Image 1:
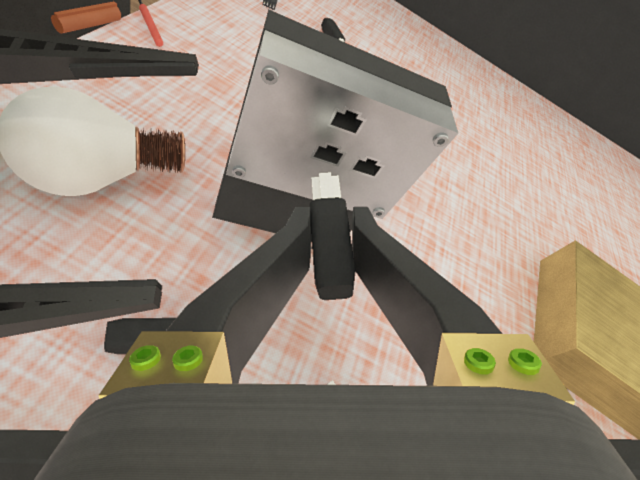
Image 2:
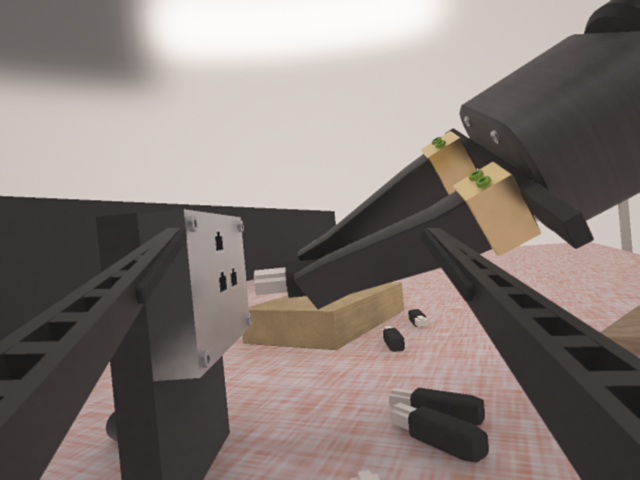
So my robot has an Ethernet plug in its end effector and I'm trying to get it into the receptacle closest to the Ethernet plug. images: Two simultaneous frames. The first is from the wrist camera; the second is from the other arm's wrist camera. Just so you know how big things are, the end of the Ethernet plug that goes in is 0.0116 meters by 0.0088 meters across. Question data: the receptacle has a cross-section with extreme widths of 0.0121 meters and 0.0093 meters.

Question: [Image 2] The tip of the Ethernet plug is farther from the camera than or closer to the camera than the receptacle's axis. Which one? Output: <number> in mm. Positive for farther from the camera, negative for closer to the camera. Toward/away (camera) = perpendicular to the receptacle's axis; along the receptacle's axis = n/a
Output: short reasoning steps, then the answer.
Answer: Image 2: tip at (255, 283), receptacle at (223, 283)
Image 1: tip at (325, 181), receptacle at (328, 155)
Let g be the gap along the axis, d the offset away from image 2's camera, and s the offset downward in image 2
s ≈ 1.1 mm
In image 2 it looks 15.2 mm out along the axis: 0.96 g + 0.29 d = 15.2
In image 1 it looks -1.3 mm across the axis (right is positive): 0.88 d - 0.48 s = -1.3
Solving: g = 16.1 mm, d = -0.9 mm
Answer: -0.9

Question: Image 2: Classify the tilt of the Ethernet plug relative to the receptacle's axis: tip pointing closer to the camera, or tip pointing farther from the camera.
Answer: closer

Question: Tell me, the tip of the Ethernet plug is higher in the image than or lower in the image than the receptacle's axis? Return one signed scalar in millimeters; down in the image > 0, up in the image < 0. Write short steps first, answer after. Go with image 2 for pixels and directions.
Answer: Tip at (255, 283), receptacle at (223, 283)
Gap along the axis ≈ 16.1 mm
Pushed straight in, it lands at (222, 286)
Its miss has a component of 2.4 px down in the image
Scale that way ≈ 2.08 px/mm
Offset = 2.4 / 2.08 = 1.2 mm
Answer: 1.2

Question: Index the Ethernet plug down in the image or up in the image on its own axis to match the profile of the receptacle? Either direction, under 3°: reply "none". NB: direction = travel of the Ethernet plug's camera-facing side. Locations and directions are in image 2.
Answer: up
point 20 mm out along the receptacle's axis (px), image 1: (328, 186)
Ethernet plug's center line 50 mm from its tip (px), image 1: (335, 282)
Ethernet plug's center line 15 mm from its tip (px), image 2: (286, 280)
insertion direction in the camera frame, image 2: [-0.99, 0.09, 0.06]
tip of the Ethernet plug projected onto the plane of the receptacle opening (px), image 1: (325, 156)
